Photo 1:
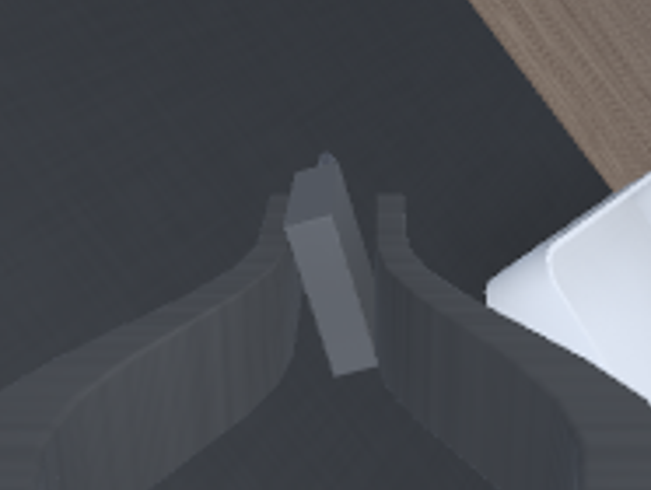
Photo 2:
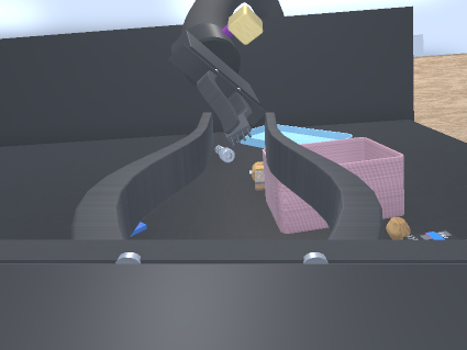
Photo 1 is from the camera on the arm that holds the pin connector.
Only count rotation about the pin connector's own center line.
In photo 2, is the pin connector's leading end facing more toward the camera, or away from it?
Toward
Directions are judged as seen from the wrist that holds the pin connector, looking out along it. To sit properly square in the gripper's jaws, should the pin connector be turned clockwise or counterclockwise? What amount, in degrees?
Clockwise, 16°
